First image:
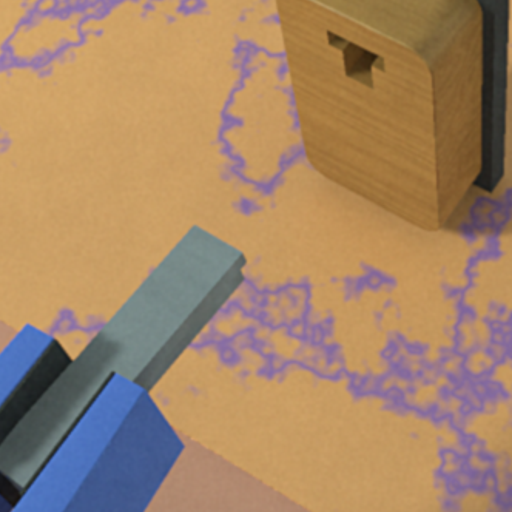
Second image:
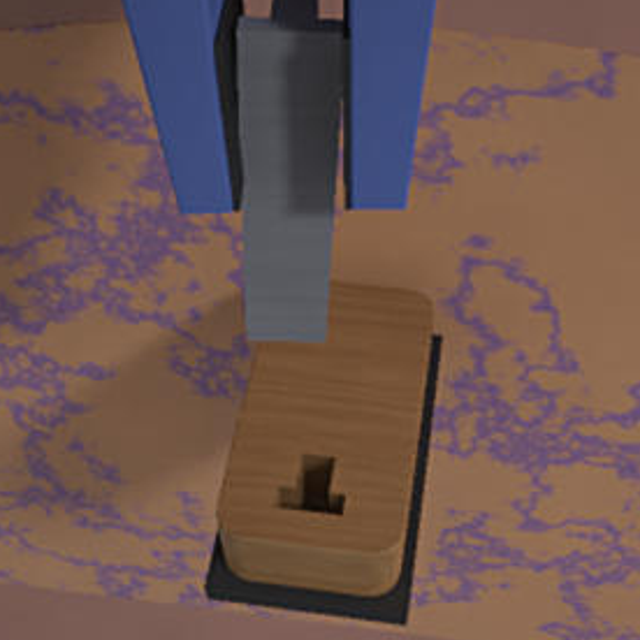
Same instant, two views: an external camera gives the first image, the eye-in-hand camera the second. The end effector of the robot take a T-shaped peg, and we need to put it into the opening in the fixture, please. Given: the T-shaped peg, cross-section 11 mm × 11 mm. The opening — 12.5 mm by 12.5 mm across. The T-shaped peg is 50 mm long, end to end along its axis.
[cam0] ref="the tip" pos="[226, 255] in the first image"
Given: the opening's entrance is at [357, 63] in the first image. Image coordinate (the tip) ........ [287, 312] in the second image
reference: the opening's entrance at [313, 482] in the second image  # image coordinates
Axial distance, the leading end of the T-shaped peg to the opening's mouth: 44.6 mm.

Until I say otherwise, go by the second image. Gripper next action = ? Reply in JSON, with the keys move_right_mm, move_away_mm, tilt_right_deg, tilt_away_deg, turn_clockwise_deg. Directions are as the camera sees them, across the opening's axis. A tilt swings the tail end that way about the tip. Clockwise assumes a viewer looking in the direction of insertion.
{"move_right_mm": 2.8, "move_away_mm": -0.7, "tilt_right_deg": -3, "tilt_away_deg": 1, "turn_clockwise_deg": 8}
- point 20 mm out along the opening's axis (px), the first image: [295, 142]
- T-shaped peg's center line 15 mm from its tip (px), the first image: [169, 322]
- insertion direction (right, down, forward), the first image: [0.55, -0.71, 0.44]
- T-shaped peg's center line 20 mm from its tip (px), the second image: [289, 208]
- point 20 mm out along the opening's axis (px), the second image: [311, 417]
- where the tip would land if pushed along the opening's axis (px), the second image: [298, 480]
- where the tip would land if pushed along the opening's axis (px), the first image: [370, 70]
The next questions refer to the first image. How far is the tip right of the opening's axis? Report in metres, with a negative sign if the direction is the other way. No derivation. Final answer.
0.0027
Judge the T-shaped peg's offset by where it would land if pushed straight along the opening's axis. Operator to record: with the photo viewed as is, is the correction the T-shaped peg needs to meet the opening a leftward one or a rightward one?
Leftward
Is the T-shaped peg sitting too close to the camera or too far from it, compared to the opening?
Too close
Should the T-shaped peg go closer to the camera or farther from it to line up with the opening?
Farther
